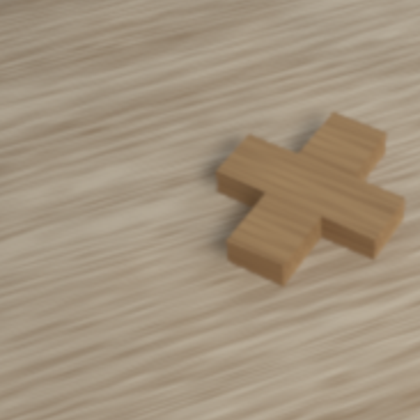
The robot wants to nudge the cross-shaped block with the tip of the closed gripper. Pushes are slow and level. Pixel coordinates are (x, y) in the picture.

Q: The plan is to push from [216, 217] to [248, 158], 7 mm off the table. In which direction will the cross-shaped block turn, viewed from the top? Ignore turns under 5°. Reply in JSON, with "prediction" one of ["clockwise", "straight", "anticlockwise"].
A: {"prediction": "clockwise"}
